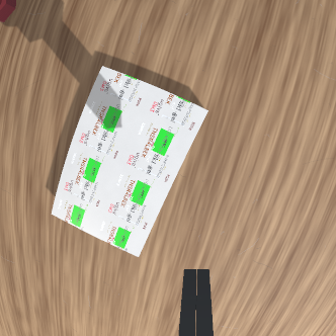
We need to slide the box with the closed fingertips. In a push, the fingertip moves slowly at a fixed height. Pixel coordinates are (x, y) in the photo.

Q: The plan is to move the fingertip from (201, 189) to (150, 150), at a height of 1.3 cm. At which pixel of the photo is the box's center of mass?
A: (122, 163)

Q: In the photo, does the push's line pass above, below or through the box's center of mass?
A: Above it

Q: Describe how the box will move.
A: It slides, and turns counterclockwise by about 20° (seen from above).
